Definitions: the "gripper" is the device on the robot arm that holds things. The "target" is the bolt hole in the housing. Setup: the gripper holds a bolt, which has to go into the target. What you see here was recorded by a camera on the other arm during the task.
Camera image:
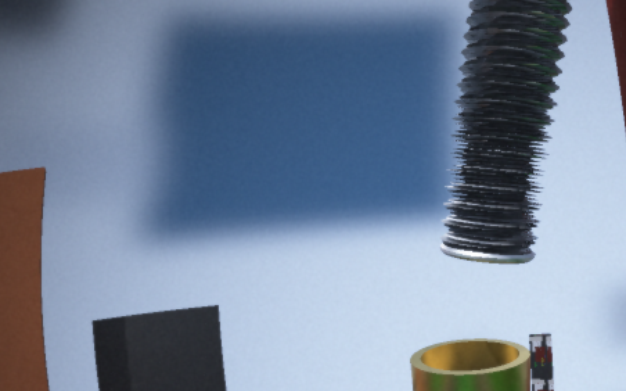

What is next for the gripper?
Swing the bolt's tail end 7° left and 4° to the far side, pivoting on its tip. Shift the bolt 4.3 mm left. Then push it straight in.
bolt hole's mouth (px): (469, 354)
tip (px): (486, 254)
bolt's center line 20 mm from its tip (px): (498, 157)
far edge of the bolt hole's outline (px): (470, 341)
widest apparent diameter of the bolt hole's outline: 99 px
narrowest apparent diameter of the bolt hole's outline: 29 px
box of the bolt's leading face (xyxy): [442, 246, 530, 264]
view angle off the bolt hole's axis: 73°
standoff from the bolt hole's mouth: 21.0 mm
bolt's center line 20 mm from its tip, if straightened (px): (485, 157)
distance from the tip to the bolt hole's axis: 4.3 mm
